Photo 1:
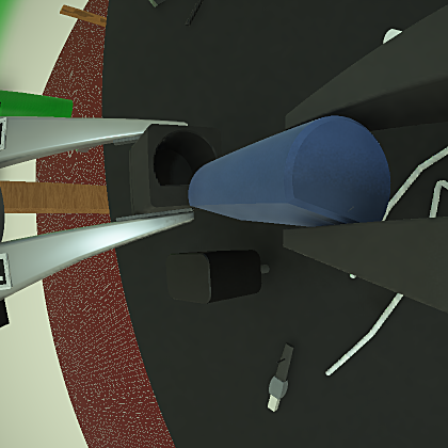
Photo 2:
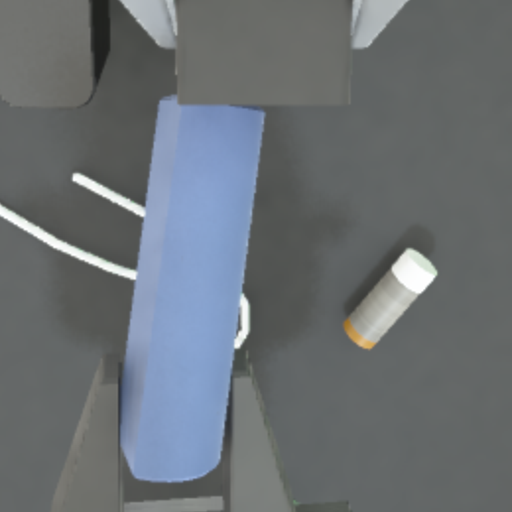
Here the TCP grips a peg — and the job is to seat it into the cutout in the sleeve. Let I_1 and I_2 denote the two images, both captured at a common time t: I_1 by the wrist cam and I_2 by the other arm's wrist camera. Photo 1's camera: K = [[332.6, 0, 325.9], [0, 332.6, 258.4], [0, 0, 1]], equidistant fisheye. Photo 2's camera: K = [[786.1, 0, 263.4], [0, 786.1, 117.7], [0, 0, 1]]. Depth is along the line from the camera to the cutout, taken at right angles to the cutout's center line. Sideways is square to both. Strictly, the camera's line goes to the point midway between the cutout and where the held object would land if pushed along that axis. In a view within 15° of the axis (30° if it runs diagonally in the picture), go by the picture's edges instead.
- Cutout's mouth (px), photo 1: (187, 164)
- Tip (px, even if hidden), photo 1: (220, 194)
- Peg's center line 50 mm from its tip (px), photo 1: (270, 188)
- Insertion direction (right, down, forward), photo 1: [-0.73, 0.02, 0.69]
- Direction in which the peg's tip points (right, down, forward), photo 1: [-0.59, -0.14, 0.80]
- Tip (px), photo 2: (204, 99)
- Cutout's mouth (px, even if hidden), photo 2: (263, 93)
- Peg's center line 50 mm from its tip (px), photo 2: (178, 303)
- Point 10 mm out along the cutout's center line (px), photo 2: (263, 137)
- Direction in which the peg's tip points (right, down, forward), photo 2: [0.13, -0.99, 0.03]
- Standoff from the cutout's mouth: 3.3 mm
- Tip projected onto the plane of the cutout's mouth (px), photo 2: (204, 86)
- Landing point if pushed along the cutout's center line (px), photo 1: (216, 195)
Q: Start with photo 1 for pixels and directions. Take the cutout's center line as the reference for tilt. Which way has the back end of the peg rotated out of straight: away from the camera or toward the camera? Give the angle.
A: Toward the camera, 13°
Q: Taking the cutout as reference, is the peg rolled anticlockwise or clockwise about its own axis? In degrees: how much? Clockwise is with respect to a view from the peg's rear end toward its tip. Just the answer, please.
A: Clockwise, 19 deg
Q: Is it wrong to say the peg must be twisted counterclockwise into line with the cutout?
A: No
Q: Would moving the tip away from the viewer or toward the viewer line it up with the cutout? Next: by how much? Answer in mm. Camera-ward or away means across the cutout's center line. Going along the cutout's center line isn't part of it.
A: Toward, 6.9 mm
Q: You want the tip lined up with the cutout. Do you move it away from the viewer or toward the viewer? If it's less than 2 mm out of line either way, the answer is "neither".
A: Toward
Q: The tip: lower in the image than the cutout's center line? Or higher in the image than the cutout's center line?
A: Lower
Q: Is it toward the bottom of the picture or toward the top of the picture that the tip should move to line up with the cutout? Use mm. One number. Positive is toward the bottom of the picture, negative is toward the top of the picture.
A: -18.6
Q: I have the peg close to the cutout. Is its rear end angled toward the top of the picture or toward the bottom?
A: Bottom
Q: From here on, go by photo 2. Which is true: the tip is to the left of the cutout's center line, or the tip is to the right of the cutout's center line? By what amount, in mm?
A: Left, 13.9 mm
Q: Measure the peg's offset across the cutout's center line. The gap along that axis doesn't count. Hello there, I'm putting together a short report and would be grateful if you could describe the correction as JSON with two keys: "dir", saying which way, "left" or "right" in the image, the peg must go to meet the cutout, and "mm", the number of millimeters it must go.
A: {"dir": "right", "mm": 13.9}
